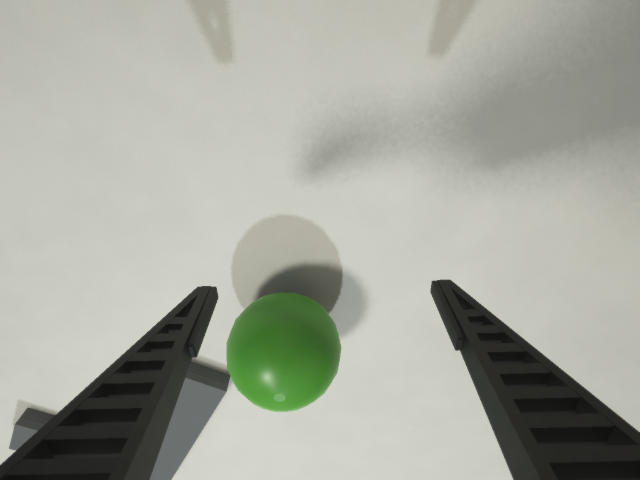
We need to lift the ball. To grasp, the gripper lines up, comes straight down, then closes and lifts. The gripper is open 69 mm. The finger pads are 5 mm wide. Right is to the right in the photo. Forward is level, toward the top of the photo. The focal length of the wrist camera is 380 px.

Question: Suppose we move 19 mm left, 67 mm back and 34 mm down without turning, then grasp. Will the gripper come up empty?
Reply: No

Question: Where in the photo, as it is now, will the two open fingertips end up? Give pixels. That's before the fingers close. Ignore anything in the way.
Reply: [212, 360] and [353, 356]

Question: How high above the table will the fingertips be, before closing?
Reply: 34 mm

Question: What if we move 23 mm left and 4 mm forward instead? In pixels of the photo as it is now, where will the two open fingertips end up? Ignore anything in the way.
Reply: [143, 282] and [359, 276]

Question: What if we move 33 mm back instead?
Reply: [229, 363] and [417, 358]

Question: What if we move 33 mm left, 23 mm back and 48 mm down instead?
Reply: [176, 269] and [325, 265]

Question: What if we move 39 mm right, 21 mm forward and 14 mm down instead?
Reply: [336, 214] and [545, 208]
